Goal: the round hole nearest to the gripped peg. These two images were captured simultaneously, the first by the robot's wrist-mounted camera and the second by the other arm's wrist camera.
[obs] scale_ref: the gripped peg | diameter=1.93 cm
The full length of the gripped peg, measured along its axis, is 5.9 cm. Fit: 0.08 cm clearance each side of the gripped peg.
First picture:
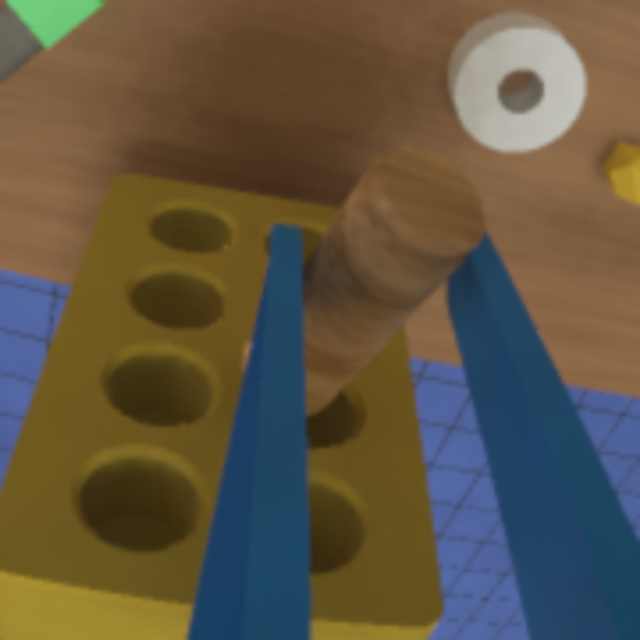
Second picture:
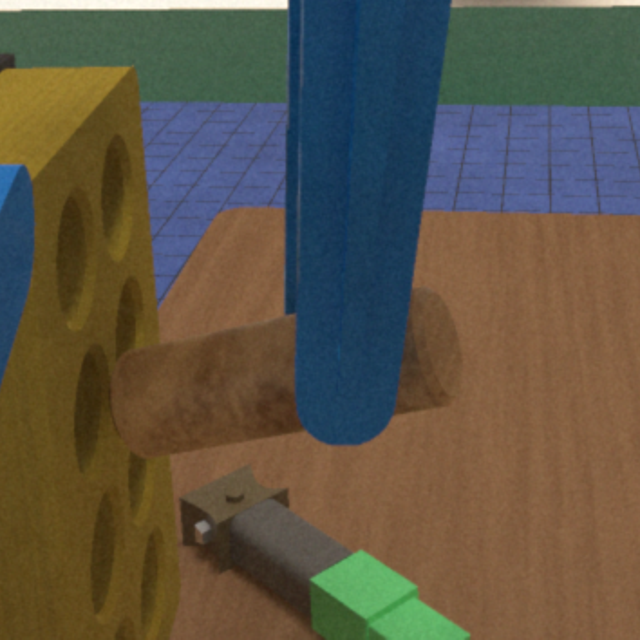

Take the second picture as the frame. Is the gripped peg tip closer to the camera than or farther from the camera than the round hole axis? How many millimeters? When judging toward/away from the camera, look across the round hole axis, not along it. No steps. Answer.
Farther, 5 mm
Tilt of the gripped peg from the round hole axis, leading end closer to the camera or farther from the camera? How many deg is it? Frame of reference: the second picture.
Farther, 19°
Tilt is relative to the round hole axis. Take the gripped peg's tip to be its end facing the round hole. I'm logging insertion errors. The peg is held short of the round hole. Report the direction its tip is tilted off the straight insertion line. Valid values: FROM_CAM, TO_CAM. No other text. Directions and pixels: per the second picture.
FROM_CAM
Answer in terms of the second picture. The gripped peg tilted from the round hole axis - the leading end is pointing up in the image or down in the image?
Down
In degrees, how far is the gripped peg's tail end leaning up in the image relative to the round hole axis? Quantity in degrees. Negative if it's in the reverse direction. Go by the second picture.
10
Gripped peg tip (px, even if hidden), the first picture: [286, 374]
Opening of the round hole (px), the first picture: [307, 404]
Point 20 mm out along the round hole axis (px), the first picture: [328, 328]
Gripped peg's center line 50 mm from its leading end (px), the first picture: [405, 228]
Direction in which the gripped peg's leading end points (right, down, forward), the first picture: [-0.35, 0.58, 0.73]
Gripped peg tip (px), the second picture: [135, 404]
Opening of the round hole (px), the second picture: [93, 412]
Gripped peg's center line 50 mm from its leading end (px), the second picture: [394, 353]
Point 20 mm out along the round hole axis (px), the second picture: [206, 414]
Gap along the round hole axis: 6 mm
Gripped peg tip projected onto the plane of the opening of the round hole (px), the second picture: [101, 403]
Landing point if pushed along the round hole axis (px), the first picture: [281, 396]
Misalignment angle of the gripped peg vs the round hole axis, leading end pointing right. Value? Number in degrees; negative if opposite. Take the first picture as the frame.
-14
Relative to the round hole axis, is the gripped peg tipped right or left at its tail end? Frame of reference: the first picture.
Right
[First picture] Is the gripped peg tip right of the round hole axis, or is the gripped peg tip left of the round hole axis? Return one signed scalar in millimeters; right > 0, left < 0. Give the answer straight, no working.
-5
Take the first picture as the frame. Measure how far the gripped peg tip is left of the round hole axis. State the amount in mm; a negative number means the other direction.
5
